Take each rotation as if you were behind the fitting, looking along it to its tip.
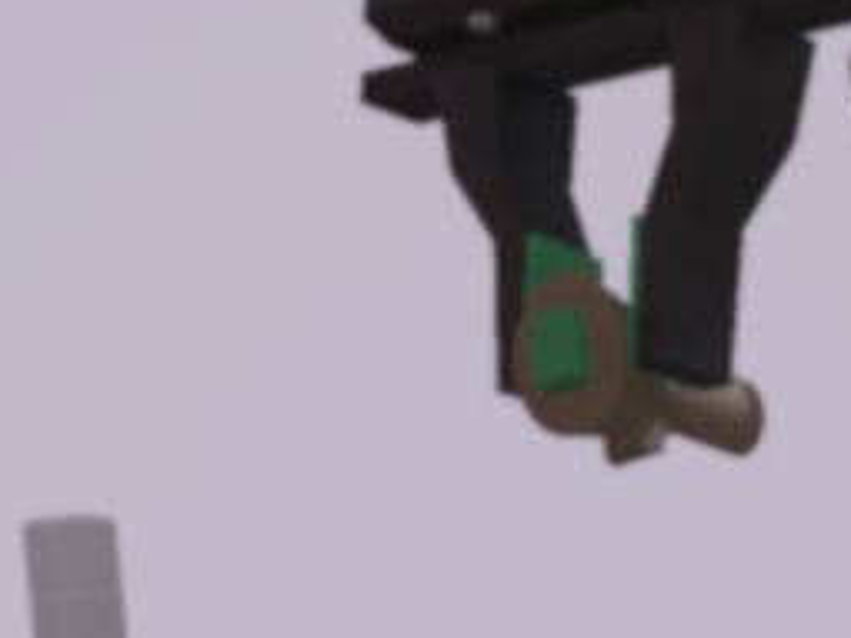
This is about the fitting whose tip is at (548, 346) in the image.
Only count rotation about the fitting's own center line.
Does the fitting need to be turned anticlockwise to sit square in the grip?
Yes

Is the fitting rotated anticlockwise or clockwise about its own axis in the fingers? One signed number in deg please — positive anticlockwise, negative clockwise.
-10
